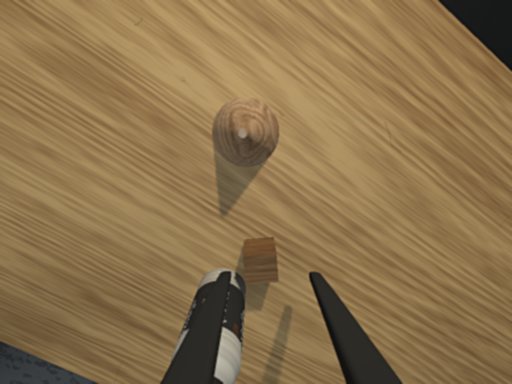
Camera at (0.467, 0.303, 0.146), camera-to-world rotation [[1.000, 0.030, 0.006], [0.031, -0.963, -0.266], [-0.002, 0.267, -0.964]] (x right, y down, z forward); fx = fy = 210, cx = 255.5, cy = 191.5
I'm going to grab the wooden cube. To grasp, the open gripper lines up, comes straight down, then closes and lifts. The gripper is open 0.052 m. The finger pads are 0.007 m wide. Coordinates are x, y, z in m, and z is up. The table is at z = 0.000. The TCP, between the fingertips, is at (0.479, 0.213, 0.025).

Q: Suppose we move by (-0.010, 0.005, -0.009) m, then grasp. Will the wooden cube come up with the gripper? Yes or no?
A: Yes

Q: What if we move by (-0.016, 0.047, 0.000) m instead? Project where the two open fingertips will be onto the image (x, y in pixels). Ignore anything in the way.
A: (204, 207) and (289, 208)

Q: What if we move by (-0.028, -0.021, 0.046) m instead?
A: (163, 372) and (270, 373)

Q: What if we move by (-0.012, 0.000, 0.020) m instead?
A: (206, 295) and (296, 296)
